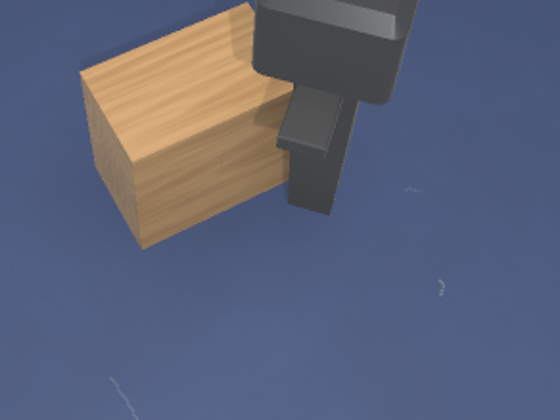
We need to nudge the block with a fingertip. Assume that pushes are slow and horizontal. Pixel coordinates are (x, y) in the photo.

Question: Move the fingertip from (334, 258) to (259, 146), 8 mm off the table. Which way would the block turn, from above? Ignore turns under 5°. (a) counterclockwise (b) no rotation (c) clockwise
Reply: a

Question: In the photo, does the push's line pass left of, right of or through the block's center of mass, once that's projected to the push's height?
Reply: Right of it

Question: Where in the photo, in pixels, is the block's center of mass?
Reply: (193, 128)
